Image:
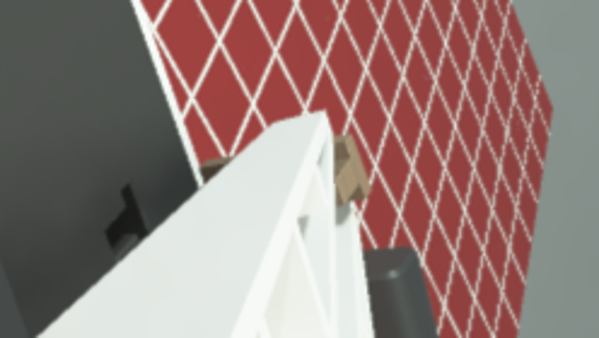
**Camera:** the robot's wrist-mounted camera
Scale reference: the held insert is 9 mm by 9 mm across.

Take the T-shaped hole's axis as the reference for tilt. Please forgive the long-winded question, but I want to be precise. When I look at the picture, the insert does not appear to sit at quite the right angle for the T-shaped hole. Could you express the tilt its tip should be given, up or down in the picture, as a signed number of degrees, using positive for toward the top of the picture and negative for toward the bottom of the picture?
+3°
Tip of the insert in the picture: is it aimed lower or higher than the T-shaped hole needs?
lower
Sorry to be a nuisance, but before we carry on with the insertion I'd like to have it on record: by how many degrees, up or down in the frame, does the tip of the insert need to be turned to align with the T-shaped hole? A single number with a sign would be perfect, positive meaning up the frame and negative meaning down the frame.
+3°
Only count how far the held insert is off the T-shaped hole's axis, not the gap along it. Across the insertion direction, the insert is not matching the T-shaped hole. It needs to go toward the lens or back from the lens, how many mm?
Toward the lens, 7.3 mm.
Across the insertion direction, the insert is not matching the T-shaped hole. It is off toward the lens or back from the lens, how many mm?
Back from the lens, 7.3 mm.
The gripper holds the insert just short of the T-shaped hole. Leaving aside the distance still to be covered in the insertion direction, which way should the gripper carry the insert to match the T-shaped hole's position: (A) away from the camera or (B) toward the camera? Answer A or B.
B
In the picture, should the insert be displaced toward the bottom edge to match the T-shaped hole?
Yes
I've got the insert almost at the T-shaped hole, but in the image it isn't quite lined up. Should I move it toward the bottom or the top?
bottom
